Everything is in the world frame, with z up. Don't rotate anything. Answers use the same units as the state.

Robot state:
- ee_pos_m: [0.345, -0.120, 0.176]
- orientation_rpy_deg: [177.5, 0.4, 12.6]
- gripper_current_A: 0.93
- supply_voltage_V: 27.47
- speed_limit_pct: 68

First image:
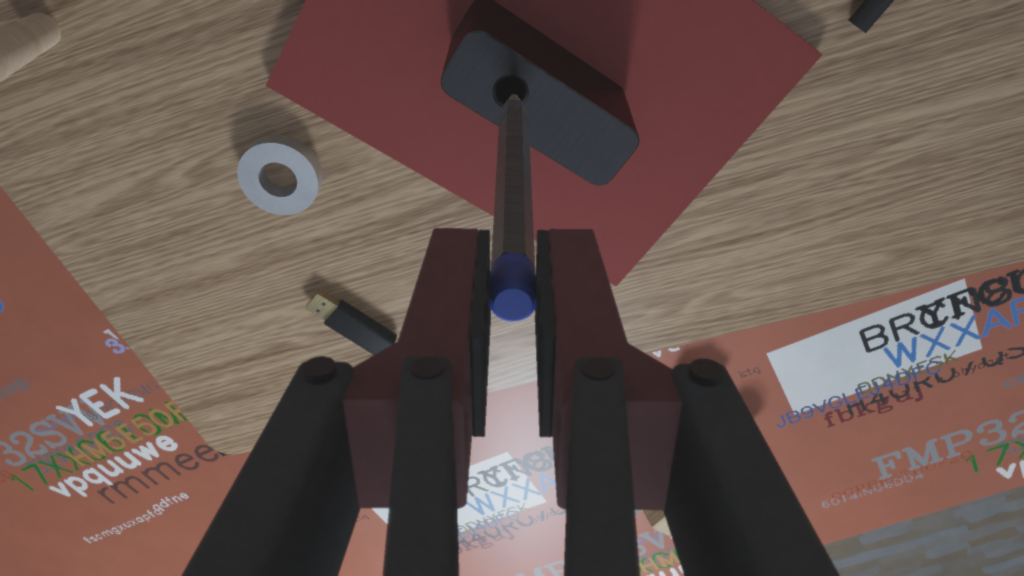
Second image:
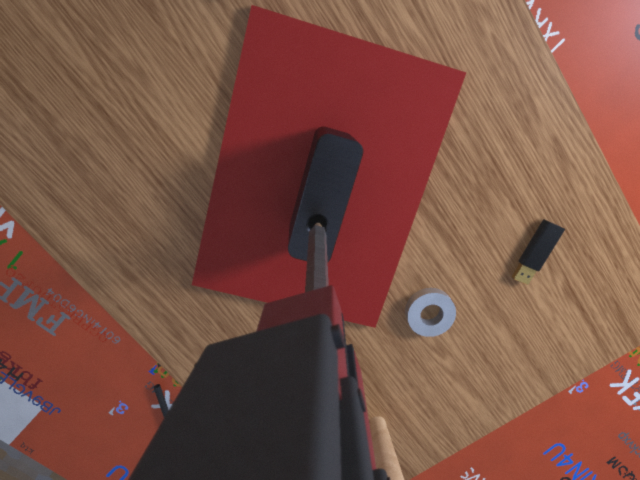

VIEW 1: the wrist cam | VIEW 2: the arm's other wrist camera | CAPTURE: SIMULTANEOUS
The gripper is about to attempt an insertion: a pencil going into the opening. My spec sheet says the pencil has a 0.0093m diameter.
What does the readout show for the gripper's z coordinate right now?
0.176
